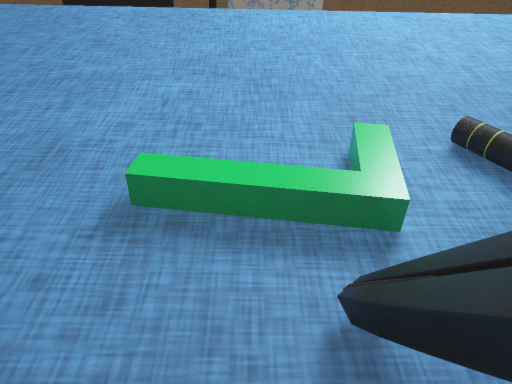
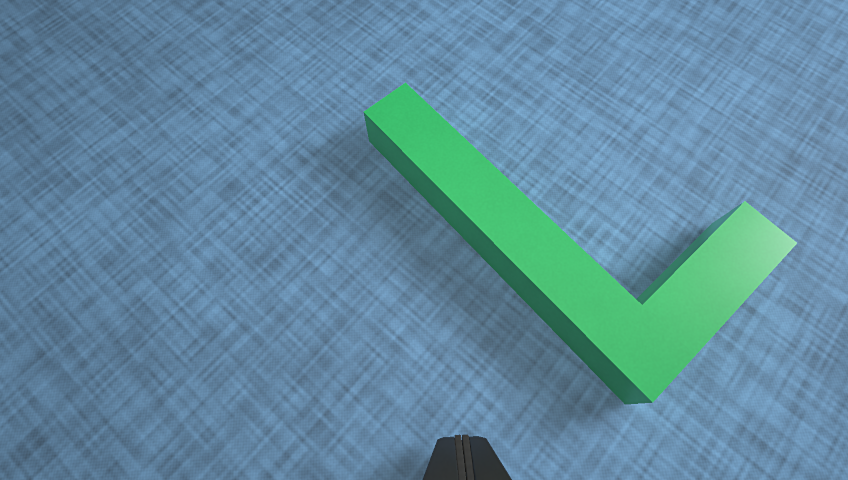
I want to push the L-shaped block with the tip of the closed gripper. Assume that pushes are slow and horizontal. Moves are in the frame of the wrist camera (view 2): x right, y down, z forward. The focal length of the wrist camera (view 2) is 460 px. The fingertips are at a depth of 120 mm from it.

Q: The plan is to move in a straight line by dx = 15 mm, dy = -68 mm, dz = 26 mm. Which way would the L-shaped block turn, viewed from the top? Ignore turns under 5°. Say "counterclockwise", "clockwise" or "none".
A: clockwise

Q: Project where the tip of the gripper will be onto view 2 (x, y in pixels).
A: (502, 198)

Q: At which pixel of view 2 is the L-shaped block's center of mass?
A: (563, 246)
